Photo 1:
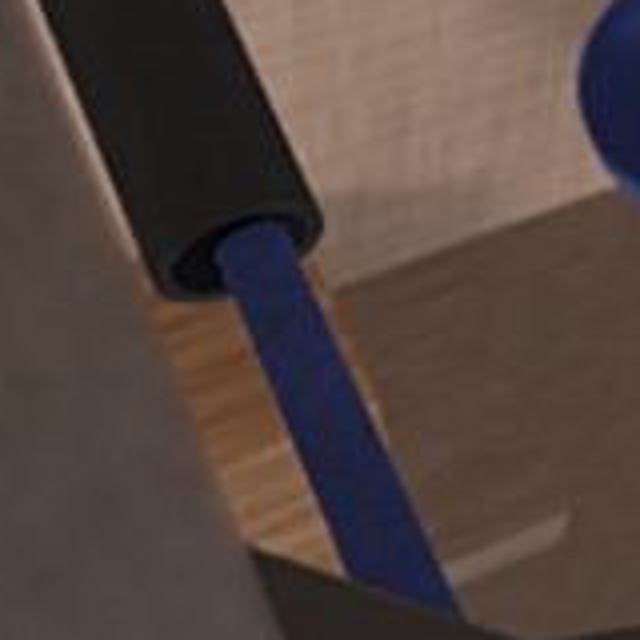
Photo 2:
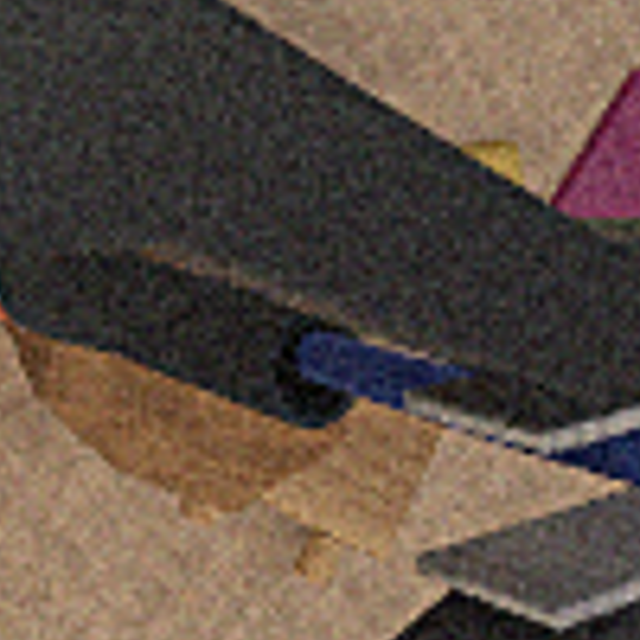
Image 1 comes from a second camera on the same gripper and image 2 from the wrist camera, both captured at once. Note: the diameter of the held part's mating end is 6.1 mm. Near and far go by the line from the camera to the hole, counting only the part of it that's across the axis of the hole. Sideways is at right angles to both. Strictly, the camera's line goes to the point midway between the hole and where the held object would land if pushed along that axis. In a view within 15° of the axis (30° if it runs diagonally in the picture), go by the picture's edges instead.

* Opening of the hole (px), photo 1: (240, 253)
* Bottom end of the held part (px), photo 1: (251, 243)
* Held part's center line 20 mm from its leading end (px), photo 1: (362, 498)
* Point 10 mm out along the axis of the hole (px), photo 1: (293, 376)
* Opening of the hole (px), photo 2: (316, 368)
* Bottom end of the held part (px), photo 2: (316, 355)
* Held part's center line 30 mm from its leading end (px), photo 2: (519, 415)
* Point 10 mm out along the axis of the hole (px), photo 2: (377, 388)
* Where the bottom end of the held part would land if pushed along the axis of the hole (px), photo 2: (315, 355)
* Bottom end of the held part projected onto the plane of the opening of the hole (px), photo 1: (250, 241)
